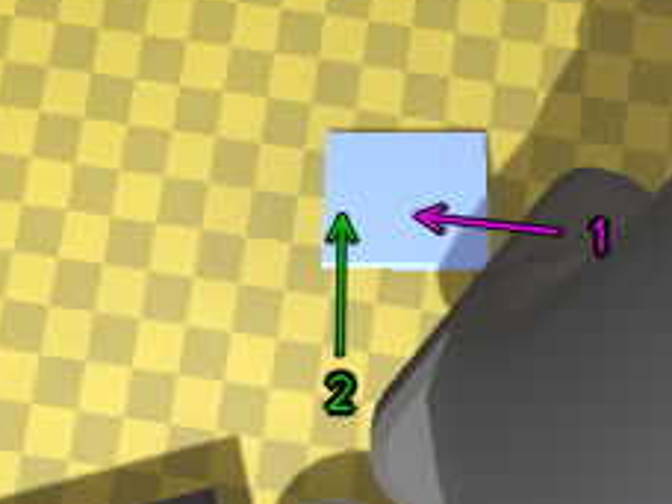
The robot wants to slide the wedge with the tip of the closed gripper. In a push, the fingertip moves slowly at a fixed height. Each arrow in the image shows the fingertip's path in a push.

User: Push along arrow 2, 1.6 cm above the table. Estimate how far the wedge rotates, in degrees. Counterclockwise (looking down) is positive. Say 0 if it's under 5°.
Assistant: -36
